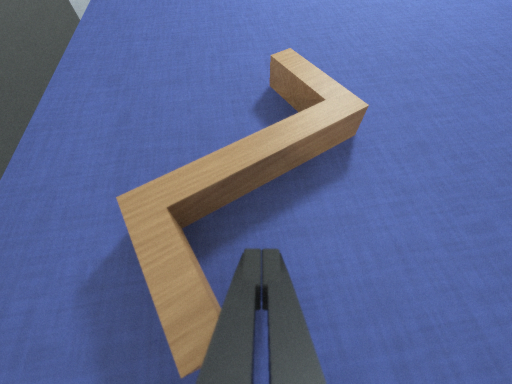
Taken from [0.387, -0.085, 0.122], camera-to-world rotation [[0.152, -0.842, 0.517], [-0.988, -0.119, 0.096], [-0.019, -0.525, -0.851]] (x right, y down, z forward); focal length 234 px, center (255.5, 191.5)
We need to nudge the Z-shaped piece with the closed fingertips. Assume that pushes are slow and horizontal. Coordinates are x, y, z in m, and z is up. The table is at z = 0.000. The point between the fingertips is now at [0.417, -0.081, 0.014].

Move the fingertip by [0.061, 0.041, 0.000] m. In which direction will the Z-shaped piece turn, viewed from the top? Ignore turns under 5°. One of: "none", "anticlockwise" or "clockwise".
clockwise

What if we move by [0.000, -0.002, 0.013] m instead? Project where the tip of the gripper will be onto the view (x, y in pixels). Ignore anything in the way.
[267, 251]

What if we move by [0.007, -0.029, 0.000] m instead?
[326, 253]

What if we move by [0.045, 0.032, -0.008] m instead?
[220, 181]
